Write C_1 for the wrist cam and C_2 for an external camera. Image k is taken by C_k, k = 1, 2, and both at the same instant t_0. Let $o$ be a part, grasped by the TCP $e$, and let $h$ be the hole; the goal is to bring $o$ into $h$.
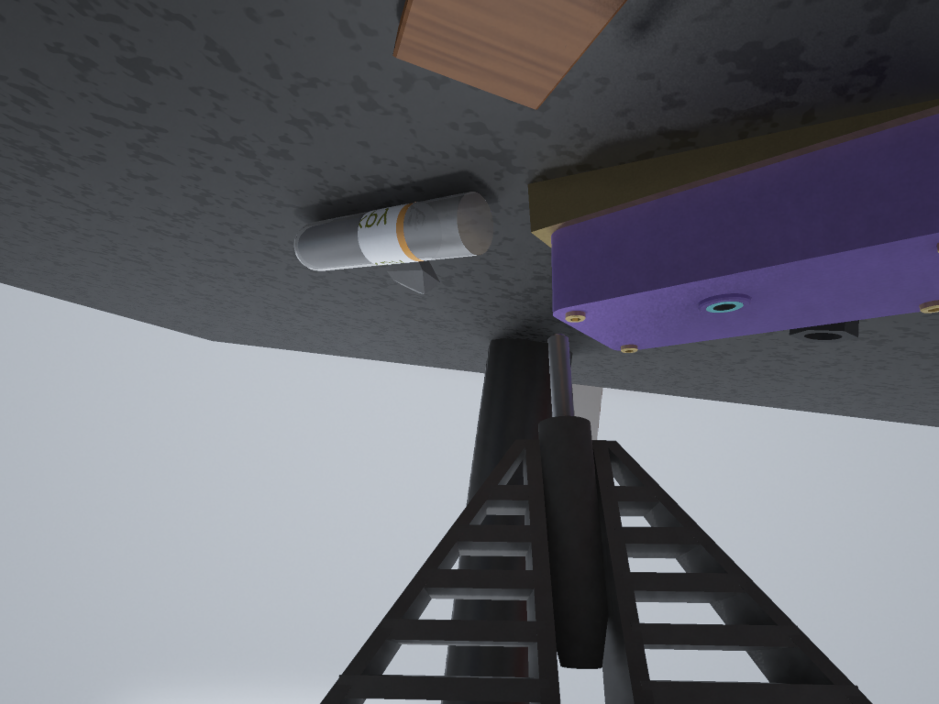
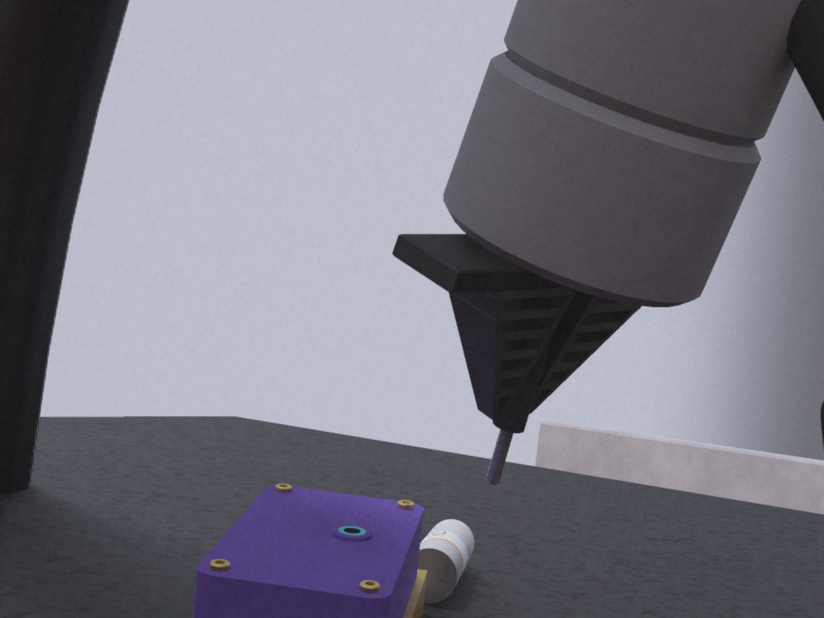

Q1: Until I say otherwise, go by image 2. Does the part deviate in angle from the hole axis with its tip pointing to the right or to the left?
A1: left

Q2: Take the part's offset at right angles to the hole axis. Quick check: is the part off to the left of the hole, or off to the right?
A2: It's off to the right.

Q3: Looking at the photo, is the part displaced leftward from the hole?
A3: No

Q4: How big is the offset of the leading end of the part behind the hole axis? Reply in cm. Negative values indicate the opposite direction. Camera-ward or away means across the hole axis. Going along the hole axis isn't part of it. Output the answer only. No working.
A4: 2.12

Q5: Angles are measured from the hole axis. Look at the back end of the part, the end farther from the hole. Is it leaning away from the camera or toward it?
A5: Toward it

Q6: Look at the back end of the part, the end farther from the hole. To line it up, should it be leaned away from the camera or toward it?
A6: Away
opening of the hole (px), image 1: (724, 307)
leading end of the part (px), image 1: (558, 336)
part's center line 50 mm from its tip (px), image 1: (578, 623)
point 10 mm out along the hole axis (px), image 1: (728, 349)
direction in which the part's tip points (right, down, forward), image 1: [0.01, -0.90, 0.44]
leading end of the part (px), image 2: (491, 482)
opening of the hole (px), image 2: (352, 530)
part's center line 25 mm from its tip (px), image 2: (514, 403)
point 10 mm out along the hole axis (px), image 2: (355, 495)
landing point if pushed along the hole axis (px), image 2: (487, 522)
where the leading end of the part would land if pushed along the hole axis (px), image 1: (556, 280)

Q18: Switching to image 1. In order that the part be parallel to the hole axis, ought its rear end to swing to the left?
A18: yes

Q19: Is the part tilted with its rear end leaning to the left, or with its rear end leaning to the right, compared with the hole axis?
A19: right
